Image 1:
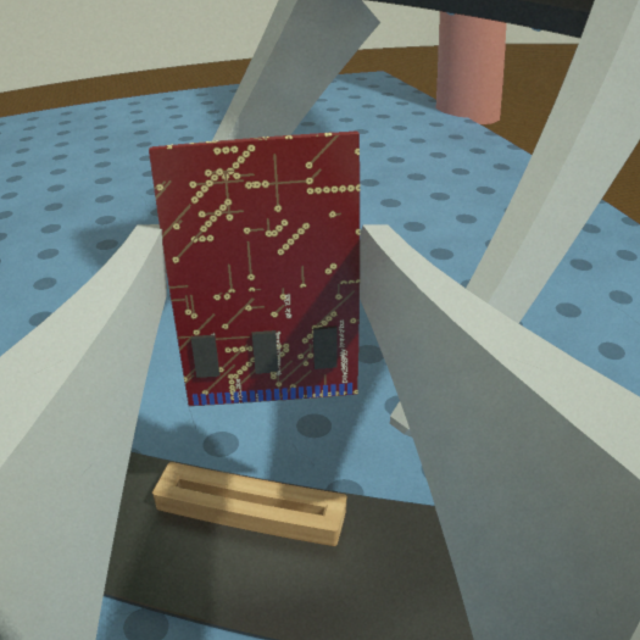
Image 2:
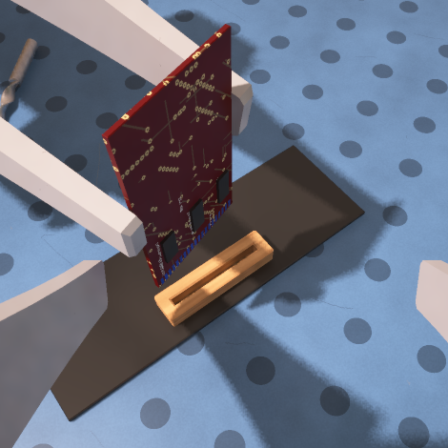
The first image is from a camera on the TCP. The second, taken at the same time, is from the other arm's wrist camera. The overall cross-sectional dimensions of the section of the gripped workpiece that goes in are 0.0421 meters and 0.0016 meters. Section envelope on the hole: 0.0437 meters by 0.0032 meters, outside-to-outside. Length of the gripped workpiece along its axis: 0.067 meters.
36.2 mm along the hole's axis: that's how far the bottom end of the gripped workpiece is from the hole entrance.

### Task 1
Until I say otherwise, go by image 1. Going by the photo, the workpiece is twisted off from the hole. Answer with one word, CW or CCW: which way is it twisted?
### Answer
CCW
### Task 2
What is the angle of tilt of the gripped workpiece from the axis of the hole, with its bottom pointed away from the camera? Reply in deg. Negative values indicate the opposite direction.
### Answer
0
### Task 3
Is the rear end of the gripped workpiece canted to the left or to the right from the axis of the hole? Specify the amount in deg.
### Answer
left, 1 degree
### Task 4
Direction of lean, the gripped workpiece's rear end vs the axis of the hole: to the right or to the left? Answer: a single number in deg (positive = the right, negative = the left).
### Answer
-1
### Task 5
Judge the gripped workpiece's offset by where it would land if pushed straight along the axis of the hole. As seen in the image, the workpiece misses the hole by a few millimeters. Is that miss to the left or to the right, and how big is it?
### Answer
To the right, 8.0 mm
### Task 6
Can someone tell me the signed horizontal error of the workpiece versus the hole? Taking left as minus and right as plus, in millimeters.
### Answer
+8.0 mm
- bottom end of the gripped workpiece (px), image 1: [272, 399]
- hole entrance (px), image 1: [248, 495]
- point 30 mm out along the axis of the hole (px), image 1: [242, 419]
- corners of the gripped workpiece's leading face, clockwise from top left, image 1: [189, 402], [355, 390], [356, 394], [189, 407]
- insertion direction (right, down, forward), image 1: [0.06, 0.87, 0.49]
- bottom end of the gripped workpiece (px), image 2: [196, 242]
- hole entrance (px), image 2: [215, 273]
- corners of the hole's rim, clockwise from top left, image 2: [170, 299], [253, 243], [257, 248], [175, 304]
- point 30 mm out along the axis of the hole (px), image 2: [210, 235]
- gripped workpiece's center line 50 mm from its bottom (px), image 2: [180, 134]
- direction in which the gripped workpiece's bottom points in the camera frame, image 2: [-0.02, 0.44, 0.90]
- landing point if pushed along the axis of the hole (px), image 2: [204, 287]
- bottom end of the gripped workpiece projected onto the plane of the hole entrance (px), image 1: [276, 494]
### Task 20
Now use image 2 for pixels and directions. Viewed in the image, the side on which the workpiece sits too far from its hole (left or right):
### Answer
Left
